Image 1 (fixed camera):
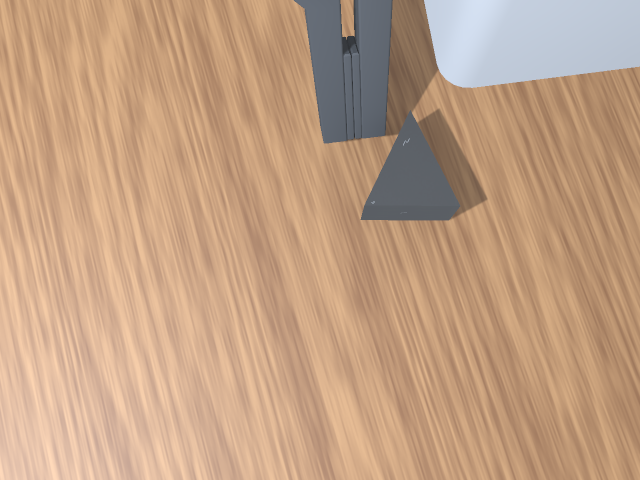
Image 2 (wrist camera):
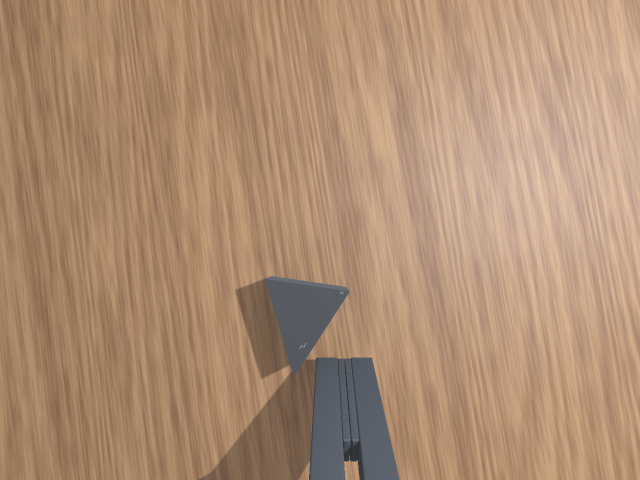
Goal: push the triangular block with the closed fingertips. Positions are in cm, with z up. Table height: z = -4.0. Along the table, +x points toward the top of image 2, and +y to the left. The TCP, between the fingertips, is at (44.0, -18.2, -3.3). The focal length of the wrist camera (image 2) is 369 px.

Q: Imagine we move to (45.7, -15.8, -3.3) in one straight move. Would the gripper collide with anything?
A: Yes.

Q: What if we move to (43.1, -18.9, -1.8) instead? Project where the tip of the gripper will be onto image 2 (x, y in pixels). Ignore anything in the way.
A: (363, 403)
